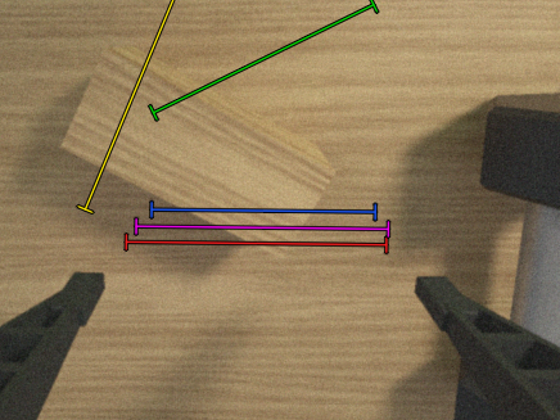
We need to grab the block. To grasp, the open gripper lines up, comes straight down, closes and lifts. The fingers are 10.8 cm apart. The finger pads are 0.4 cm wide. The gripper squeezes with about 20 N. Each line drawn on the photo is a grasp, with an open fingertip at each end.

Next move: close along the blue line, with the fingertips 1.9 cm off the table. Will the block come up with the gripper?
No
